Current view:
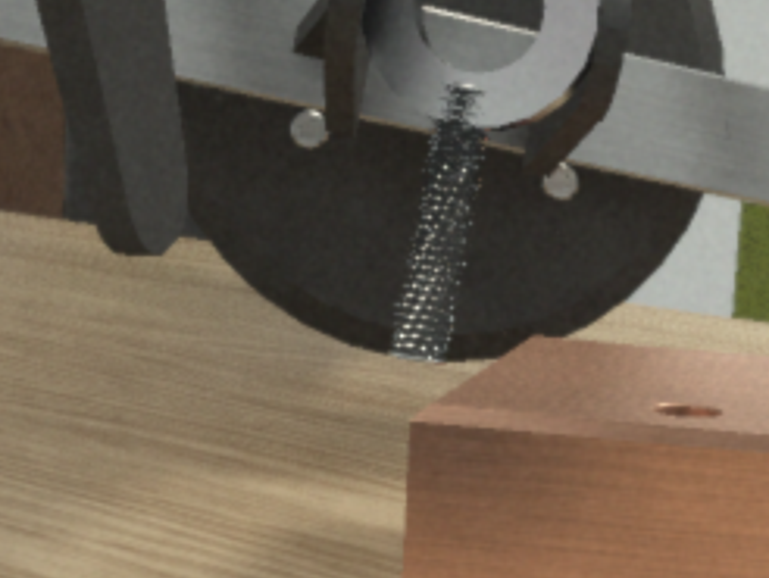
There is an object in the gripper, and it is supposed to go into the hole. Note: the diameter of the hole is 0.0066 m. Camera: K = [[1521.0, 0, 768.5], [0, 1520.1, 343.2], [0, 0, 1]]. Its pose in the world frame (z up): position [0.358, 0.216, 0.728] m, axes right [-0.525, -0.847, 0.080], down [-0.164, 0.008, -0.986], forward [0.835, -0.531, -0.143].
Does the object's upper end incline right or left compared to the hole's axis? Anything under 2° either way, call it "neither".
Right

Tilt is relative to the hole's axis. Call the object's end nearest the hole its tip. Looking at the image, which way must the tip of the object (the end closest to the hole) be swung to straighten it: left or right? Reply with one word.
right

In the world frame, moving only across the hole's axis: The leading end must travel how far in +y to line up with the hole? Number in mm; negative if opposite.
-21.9

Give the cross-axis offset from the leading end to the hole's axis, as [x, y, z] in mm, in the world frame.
[-15.3, -21.9, 0.0]

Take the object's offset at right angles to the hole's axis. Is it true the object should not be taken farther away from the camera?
Yes

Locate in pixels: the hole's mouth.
(686, 410)

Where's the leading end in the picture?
(417, 359)

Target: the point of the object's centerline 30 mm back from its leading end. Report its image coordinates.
(474, 56)

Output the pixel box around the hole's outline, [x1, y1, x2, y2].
[652, 403, 720, 417]

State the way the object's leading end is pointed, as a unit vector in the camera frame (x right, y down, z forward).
[-0.19, 0.98, 0.03]

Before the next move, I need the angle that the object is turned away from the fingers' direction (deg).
90.0°

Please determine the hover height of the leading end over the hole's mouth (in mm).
2.6 mm

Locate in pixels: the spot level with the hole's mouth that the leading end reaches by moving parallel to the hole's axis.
(415, 385)

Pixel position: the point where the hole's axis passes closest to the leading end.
(688, 383)

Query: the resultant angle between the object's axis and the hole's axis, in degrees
9.1°
